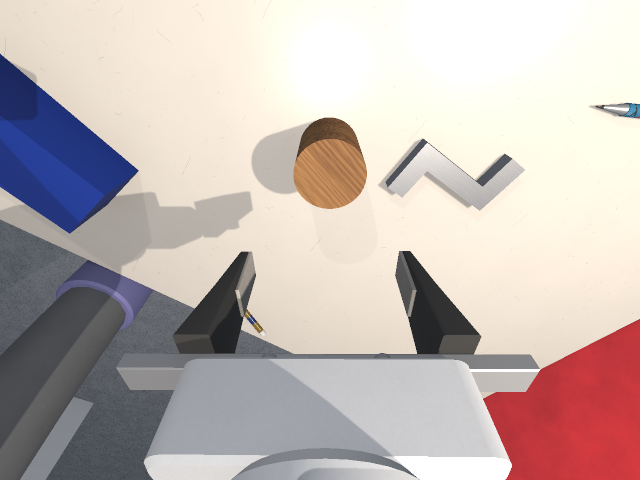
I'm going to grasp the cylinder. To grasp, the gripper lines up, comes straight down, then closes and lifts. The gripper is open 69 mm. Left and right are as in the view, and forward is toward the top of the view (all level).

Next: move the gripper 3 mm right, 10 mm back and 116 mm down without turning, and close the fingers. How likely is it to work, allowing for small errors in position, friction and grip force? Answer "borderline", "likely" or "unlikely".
likely
